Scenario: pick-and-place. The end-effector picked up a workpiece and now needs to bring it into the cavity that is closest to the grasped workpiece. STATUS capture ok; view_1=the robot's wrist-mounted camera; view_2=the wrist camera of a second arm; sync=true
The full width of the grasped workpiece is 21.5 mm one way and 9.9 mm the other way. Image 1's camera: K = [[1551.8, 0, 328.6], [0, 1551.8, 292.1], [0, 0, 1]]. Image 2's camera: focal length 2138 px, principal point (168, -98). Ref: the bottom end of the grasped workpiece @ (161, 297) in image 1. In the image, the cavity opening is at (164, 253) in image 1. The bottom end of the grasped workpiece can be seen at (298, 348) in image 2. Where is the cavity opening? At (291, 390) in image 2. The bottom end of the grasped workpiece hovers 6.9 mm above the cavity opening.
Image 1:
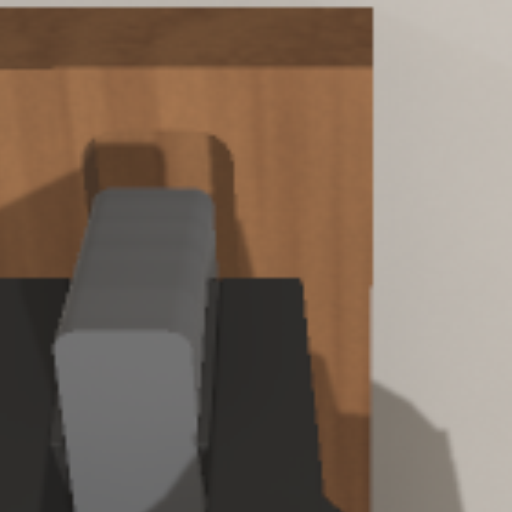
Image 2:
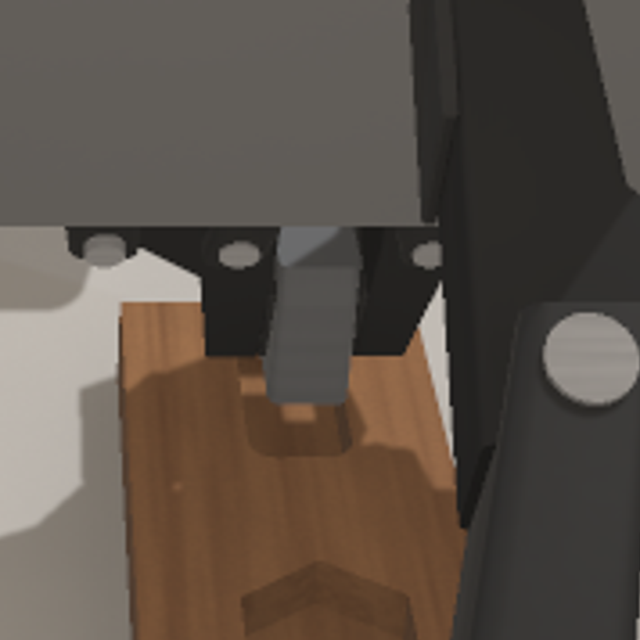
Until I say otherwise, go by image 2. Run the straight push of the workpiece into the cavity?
Yes. It's lined up and straight, so guide it straight in.
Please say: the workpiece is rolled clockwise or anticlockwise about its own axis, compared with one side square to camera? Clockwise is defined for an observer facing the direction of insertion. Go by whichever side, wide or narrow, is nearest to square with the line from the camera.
anticlockwise
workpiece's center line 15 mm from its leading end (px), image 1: (141, 404)
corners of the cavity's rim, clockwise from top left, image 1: (78, 130), (231, 130), (243, 365), (104, 364)
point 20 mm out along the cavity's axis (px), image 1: (138, 389)
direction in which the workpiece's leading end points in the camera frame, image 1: [0.01, -0.55, 0.83]
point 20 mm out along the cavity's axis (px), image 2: (302, 264)
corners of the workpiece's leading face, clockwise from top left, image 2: (252, 295), (327, 295), (348, 404), (268, 405)
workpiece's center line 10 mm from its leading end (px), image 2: (304, 284)
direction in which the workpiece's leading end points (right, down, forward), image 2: [-0.04, 0.89, 0.46]
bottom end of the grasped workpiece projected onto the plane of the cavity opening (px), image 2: (295, 390)
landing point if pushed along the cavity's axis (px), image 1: (169, 254)
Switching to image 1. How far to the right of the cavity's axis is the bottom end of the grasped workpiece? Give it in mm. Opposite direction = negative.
0.4
